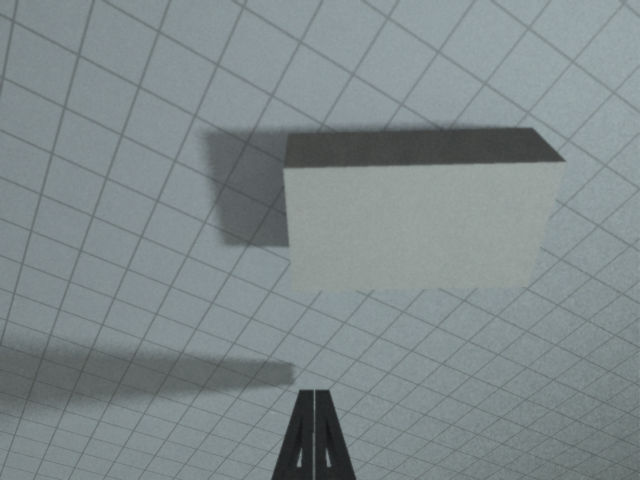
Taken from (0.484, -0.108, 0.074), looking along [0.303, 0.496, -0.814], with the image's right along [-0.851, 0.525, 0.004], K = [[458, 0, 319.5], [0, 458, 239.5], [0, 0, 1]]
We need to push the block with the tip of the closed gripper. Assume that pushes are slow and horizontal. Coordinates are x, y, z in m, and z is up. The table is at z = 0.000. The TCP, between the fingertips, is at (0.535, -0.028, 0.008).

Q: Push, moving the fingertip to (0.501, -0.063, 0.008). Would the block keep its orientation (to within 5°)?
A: No.
